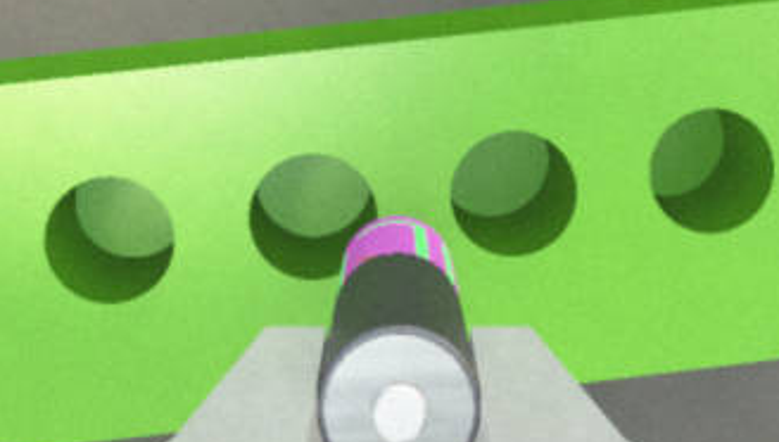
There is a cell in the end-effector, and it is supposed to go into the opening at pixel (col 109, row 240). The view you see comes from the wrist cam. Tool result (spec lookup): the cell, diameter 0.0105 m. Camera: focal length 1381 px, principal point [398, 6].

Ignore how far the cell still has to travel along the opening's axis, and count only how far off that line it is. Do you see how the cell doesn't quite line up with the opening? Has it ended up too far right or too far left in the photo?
It's ended up too far right.

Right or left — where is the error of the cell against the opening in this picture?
Right

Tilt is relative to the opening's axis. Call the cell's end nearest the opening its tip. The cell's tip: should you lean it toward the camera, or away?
toward

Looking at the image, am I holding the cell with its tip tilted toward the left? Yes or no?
No

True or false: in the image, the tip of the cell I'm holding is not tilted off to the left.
True
